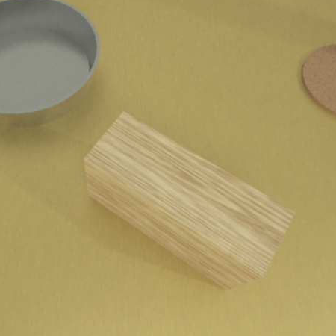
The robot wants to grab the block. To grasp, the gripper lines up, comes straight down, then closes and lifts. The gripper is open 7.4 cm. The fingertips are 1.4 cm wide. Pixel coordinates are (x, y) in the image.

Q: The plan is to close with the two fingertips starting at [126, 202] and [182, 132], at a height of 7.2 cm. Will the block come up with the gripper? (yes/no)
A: yes
